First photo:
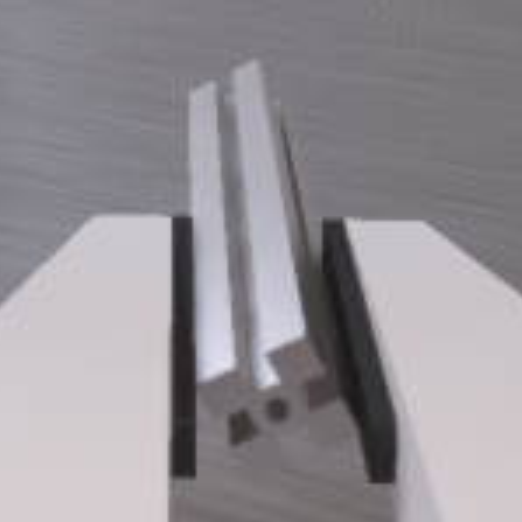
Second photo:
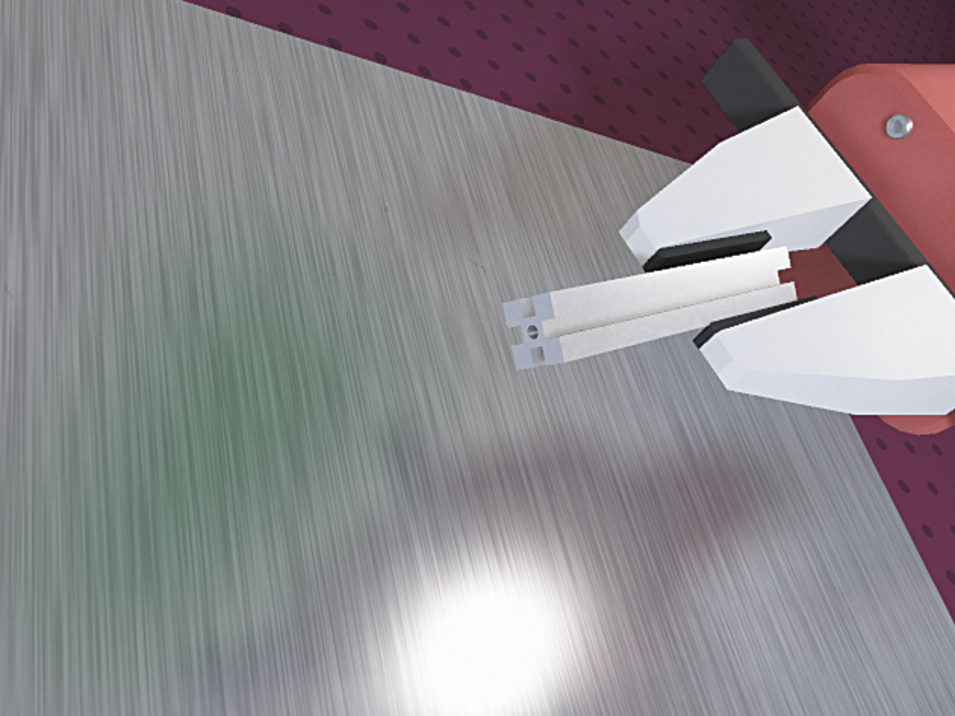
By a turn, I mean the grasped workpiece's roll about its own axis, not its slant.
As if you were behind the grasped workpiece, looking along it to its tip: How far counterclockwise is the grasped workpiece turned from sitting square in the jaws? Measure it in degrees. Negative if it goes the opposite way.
28
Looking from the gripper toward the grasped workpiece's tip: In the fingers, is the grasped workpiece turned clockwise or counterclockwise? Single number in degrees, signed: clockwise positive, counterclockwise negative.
-28
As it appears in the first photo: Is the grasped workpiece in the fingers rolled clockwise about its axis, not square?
no
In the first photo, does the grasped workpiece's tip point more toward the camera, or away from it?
away
